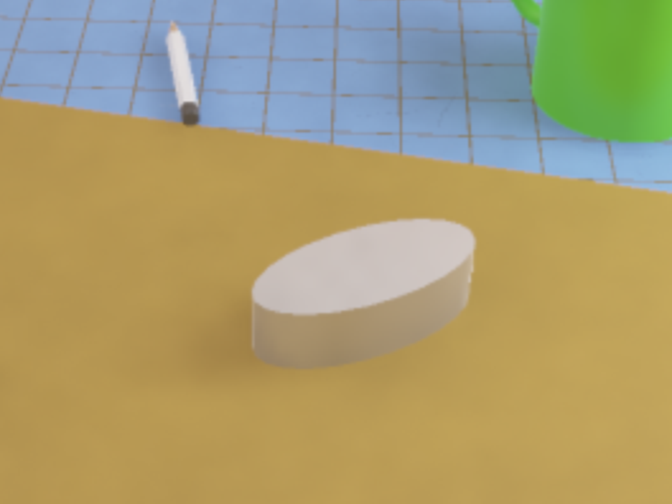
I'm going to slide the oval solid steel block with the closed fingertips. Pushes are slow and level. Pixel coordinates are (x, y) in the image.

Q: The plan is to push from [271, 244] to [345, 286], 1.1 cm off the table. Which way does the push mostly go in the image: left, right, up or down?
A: right

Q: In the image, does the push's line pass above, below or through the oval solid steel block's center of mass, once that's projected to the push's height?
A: Through it

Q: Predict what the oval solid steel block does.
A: It slides along with almost no turn.
